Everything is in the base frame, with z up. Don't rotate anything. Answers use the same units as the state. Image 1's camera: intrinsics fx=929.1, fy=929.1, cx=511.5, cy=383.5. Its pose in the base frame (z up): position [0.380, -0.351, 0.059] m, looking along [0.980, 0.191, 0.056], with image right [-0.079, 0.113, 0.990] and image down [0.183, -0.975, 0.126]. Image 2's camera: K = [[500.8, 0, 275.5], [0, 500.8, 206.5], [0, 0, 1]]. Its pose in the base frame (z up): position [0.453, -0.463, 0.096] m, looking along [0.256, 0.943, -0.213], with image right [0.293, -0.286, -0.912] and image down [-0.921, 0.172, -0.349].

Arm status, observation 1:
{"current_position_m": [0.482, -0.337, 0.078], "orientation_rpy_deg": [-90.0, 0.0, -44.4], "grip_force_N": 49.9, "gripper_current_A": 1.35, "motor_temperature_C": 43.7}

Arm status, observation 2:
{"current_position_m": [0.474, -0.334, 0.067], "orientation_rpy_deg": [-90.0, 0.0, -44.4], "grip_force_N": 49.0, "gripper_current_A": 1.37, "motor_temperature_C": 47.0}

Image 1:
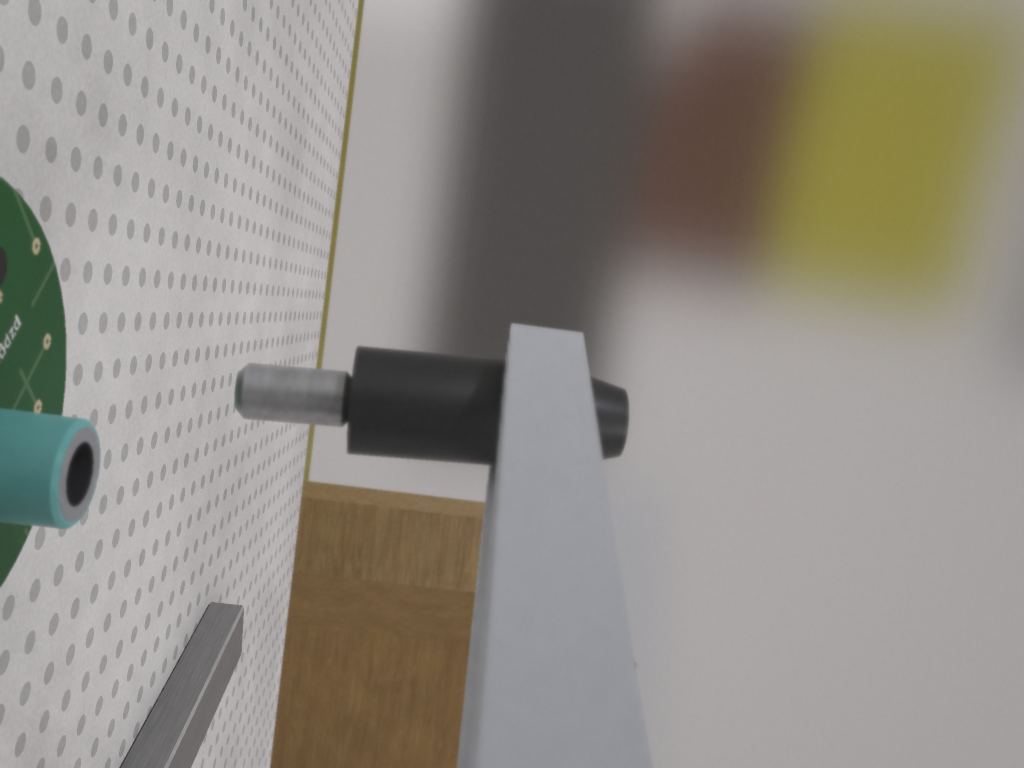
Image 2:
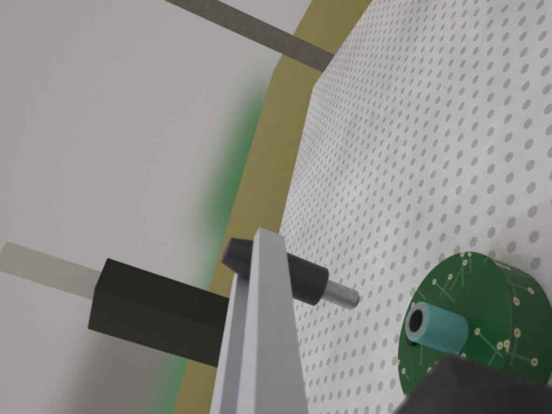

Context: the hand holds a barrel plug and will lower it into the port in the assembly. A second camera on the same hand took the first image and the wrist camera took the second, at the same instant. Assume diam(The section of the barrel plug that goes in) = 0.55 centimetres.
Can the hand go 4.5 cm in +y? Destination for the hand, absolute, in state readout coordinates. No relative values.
[0.474, -0.289, 0.067]
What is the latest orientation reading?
[-90.0, 0.0, -44.4]
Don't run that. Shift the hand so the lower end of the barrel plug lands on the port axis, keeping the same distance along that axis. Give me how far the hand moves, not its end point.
[-0.001, -0.010, 0.000]
